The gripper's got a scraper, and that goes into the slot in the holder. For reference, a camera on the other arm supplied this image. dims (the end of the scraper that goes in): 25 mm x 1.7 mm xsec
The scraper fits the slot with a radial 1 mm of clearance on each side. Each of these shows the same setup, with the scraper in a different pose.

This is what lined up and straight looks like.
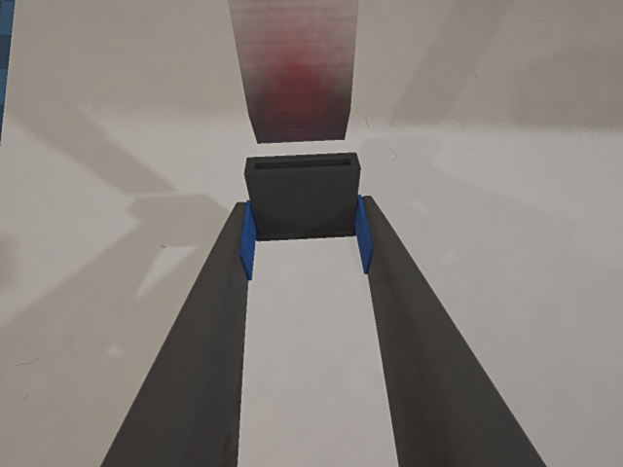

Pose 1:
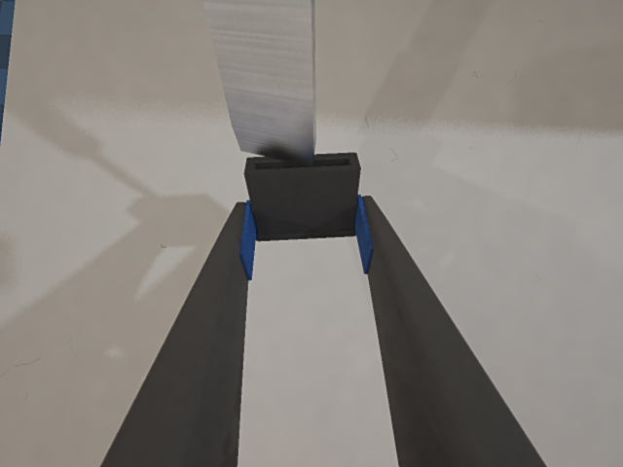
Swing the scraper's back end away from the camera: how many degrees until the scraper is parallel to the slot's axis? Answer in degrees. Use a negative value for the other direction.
0
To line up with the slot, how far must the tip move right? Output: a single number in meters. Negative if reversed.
0.007
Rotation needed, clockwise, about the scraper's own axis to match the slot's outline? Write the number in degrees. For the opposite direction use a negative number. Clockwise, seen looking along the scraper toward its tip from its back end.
-26
